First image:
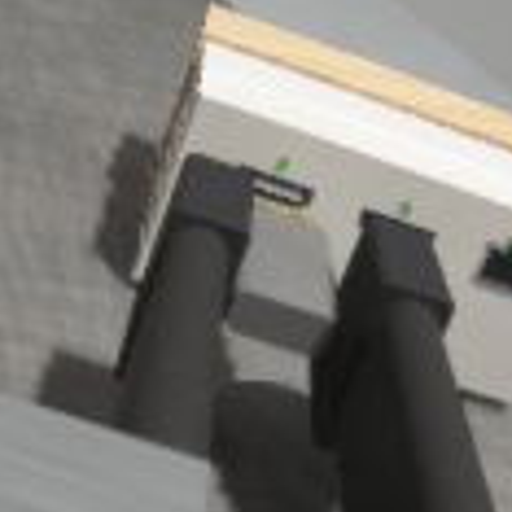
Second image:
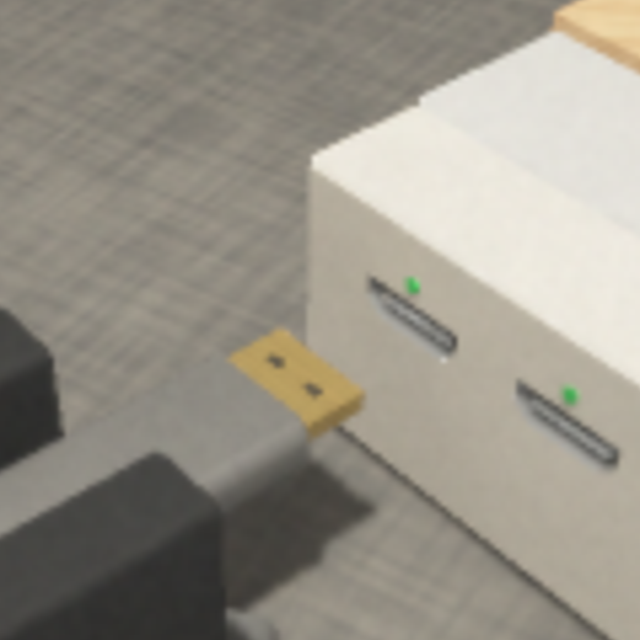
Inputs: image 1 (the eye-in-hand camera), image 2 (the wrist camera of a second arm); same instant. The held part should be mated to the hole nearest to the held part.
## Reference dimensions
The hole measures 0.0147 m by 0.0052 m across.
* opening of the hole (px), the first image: (272, 189)
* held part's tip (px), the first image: (274, 214)
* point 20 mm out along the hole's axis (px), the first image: (273, 226)
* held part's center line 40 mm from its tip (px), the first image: (279, 309)
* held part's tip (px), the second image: (322, 373)
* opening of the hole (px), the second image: (410, 321)
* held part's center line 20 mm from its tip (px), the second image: (181, 455)
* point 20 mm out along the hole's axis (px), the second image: (277, 396)
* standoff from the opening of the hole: 13.6 mm
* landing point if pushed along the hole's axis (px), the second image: (411, 322)
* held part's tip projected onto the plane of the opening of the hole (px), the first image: (273, 190)
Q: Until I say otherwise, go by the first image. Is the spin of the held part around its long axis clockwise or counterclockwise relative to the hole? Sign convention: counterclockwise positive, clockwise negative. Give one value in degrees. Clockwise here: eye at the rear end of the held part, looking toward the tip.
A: 0.0
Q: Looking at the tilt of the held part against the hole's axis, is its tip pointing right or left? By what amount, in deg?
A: left, 0.6 deg
